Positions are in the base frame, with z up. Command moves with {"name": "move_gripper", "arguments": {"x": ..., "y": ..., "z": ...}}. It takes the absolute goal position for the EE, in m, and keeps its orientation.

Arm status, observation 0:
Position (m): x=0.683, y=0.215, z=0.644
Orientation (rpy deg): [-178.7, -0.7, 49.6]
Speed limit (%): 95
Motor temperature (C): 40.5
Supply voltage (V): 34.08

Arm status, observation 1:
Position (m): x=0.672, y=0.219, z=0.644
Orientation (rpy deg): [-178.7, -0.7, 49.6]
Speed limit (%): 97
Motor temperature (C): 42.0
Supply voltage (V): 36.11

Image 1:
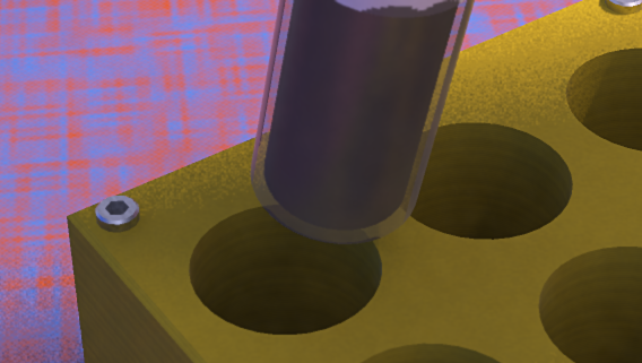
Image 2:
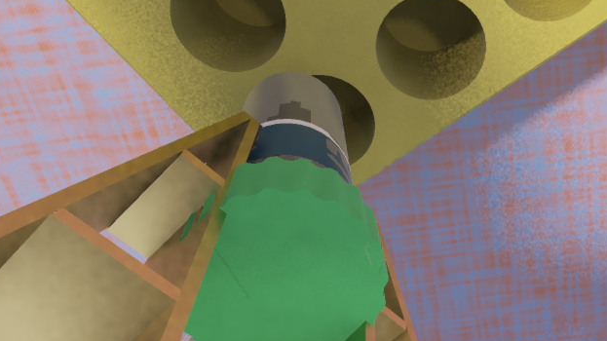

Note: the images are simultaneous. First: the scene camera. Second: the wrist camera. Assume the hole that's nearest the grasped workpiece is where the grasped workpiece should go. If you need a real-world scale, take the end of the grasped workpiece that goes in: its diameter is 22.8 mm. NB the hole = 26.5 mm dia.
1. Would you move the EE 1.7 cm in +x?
{"name": "move_gripper", "arguments": {"x": 0.689, "y": 0.219, "z": 0.644}}
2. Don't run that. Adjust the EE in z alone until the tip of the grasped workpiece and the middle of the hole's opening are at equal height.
{"name": "move_gripper", "arguments": {"x": 0.672, "y": 0.219, "z": 0.634}}
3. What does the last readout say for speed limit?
97%
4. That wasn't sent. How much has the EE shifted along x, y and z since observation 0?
x=-0.011, y=0.004, z=0.000
